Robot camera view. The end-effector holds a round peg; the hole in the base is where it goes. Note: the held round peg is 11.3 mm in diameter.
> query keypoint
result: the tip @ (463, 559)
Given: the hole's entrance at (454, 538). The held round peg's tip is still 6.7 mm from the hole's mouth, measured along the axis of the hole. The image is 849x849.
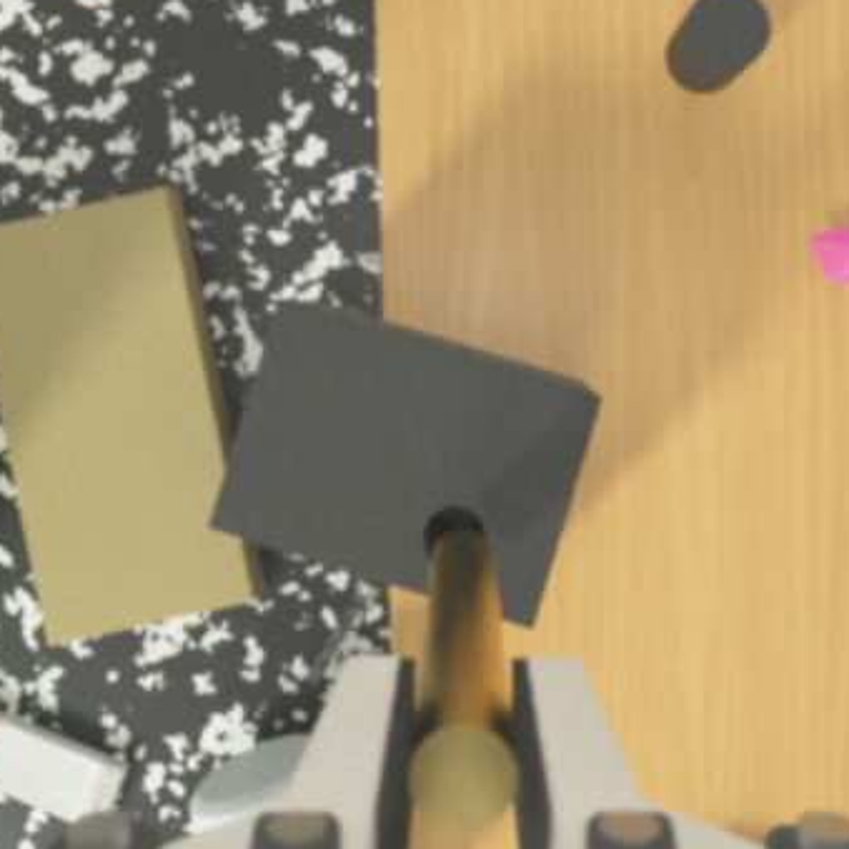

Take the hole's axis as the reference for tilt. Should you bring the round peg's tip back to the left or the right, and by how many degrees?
The right, 2°
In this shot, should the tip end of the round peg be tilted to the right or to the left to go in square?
It should be tilted to the right.
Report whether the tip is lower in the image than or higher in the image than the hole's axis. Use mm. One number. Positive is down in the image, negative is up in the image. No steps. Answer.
2.3
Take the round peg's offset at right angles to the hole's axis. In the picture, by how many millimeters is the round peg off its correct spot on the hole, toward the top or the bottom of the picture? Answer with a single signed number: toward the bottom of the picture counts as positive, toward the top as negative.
+2.3 mm
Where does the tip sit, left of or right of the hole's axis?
Right
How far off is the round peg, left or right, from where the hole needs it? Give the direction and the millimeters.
1.9 mm right
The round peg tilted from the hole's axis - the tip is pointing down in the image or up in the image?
Up
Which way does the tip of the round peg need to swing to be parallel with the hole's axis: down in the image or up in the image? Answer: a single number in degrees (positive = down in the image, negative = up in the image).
2
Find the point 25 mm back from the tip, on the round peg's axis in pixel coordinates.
(463, 603)
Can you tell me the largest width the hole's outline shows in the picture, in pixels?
64 px
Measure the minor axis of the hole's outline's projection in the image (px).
63 px
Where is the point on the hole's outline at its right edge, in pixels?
(485, 538)
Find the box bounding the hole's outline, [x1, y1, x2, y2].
[423, 506, 485, 569]
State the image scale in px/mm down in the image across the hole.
5.3
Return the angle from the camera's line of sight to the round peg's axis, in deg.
16°
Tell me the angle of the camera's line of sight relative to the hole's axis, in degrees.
13°
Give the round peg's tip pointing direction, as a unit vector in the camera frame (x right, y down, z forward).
[0.00, 0.00, 1.00]
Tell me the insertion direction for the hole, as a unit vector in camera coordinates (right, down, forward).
[0.03, 0.03, 1.00]
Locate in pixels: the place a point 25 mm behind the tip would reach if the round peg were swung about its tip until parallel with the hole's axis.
(459, 598)
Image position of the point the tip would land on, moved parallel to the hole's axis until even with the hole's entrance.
(464, 550)
